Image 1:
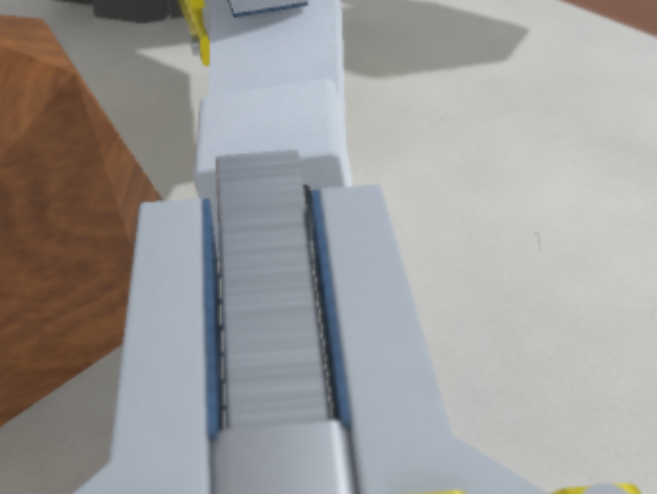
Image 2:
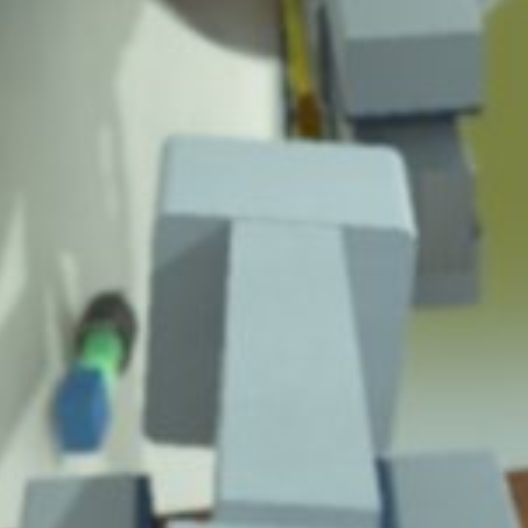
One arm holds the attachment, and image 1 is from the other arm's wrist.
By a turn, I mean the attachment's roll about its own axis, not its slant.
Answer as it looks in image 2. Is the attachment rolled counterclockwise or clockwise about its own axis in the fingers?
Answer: clockwise
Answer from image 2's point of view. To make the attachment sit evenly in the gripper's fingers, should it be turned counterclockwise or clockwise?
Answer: counterclockwise
